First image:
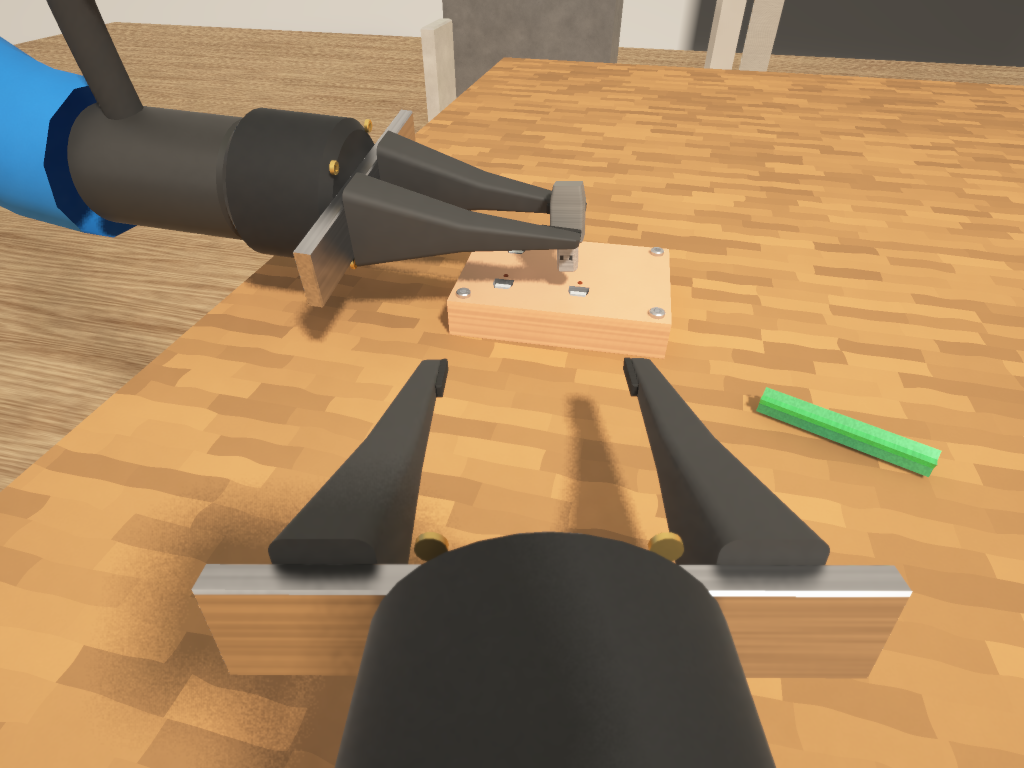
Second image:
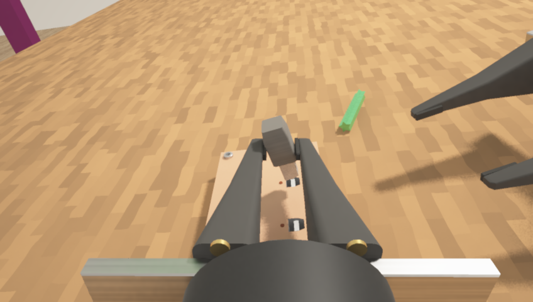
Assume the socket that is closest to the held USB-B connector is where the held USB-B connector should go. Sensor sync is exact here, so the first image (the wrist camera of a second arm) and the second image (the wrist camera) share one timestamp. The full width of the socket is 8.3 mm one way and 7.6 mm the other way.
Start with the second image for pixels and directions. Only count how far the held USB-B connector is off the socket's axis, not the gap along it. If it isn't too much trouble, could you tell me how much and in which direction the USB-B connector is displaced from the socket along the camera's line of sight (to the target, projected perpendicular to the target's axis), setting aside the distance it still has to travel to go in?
5 mm toward the camera
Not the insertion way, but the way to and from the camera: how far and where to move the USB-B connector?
5 mm farther from the camera
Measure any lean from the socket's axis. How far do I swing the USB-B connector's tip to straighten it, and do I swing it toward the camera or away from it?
4°, toward the camera
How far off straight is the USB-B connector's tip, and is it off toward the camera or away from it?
4°, away from the camera
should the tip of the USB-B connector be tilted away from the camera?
no
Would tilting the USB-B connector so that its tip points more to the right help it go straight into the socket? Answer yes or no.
no
